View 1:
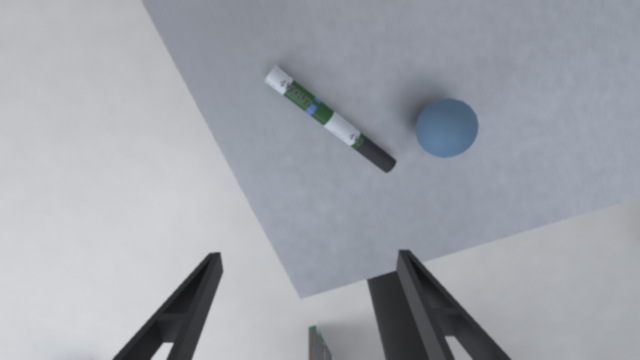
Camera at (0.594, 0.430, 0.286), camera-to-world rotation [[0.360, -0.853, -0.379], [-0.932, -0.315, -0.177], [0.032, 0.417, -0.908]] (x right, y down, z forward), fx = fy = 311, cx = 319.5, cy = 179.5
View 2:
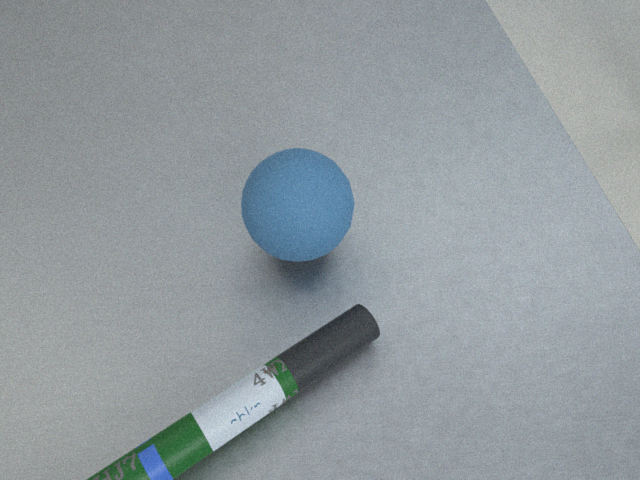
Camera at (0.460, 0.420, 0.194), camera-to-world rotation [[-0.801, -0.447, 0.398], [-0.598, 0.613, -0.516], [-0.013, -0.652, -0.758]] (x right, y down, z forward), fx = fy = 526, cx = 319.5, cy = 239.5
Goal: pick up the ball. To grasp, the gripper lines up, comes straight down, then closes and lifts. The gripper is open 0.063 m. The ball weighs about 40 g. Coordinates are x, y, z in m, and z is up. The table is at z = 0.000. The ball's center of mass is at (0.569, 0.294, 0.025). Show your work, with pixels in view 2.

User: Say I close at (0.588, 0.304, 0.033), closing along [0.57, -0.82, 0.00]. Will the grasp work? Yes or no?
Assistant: Open fingertips: (239, 241) and (256, 142)
Their height above the table: 0.033 m
Way in: clear.
The fingers overlap it by 0.010 m from their tips.
They meet a corner or a slope.
That's too steep for friction to hold.
Answer: No
